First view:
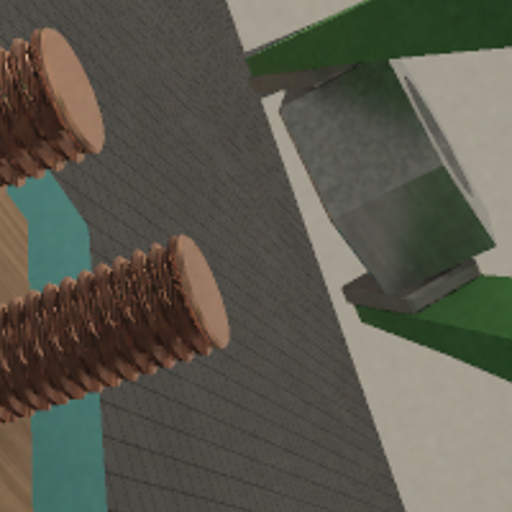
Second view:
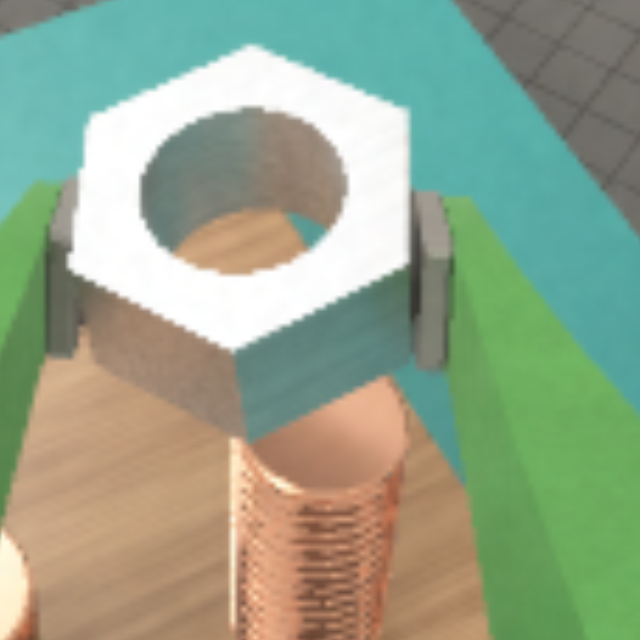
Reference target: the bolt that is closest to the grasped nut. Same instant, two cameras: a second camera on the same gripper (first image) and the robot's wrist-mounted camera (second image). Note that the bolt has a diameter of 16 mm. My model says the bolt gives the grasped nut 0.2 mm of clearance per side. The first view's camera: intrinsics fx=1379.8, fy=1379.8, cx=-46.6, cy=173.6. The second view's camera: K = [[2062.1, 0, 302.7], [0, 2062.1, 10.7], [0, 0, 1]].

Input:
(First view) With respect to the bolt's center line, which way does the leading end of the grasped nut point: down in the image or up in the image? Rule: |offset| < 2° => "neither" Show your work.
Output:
Leading end at (334, 188)
10 mm back along its center line: (410, 150)
If it were straight, that would be at (414, 158)
The difference has a component of 8.9 px up in the image
At about 8.44 px/mm, that's 8.9 / 8.44 = 1.1 mm
Its rear end leans asin(1.1 / 10) = 6° that way, so its leading end points down in the image
=> Down
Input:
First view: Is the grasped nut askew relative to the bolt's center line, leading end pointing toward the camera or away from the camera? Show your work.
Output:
If it were straight, the grasped nut would be seen about 84° from end-on
It's seen about 81° from end-on
Its rear end leans 84 - 81 = 3° toward the camera, so its leading end points away from the camera
=> Away
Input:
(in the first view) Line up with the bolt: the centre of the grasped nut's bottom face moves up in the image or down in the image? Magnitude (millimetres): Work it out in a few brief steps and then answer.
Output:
Leading end at (334, 188), bolt at (205, 289)
Gap along the axis ≈ 19.6 mm
Pushed straight on, it lands at (185, 244)
Its miss has a component of 49.4 px up in the image
Scale that way ≈ 7.94 px/mm
Offset = 49.4 / 7.94 = 6.2 mm
=> Down, 6.2 mm
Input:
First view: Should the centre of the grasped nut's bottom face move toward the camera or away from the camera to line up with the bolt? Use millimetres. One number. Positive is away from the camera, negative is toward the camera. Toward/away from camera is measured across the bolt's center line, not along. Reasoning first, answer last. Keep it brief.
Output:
The first view: leading end at (334, 188), bolt at (205, 289)
The second view: leading end at (257, 288), bolt at (323, 420)
Let g be the gap along the axis, d the offset away from the first view's camera, and s the offset downward in the first view
s ≈ -6.2 mm
In the first view it looks 18.8 mm out along the axis: 0.98 g + 0.21 d = 18.8
In the second view it looks 10.1 mm out along the axis: 0.53 g + 0.83 d - 0.15 s = 10.1
Solving: g = 19.5 mm, d = -1.4 mm
=> 1.4
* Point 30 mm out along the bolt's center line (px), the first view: (438, 205)
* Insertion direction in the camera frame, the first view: [-0.86, 0.37, 0.35]
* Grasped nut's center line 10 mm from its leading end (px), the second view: (246, 216)
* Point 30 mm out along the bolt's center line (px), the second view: (342, 215)
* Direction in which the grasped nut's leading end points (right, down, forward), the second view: [0.07, 0.67, 0.74]
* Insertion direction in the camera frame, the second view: [-0.04, 0.69, 0.73]
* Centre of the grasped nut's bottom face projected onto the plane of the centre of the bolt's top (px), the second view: (252, 417)
